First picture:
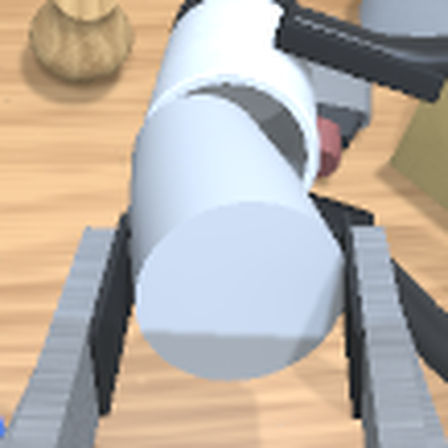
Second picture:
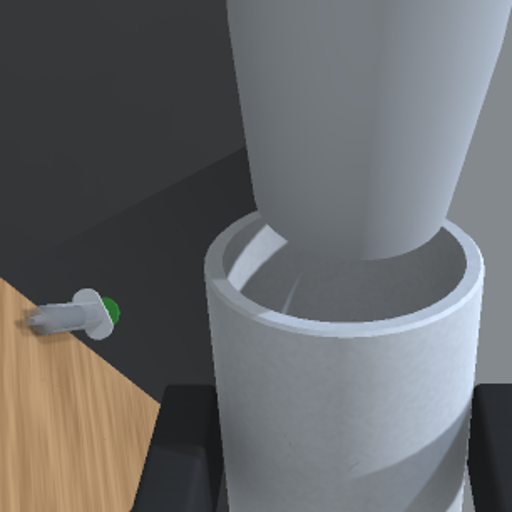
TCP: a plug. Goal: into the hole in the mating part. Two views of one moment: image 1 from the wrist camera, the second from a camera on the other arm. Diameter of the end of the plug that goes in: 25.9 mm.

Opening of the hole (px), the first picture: (228, 156)
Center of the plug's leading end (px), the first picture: (197, 155)
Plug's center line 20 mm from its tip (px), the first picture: (216, 215)
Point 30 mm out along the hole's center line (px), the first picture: (218, 250)
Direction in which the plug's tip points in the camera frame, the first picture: [-0.23, -0.31, 0.92]
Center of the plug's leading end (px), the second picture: (351, 196)
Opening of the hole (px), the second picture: (345, 256)
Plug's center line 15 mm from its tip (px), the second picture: (362, 73)
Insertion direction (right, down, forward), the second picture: [-0.04, 0.79, 0.61]
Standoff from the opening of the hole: 5 mm
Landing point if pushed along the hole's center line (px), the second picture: (351, 233)
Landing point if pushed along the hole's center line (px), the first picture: (199, 143)

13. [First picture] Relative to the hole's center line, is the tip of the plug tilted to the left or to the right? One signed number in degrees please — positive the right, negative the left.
-12

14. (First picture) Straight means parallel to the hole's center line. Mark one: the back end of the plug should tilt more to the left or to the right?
left

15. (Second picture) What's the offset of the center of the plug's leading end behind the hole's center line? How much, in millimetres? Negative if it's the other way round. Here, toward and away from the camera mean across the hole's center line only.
5

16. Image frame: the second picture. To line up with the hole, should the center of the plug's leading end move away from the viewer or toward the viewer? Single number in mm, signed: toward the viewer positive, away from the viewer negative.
5
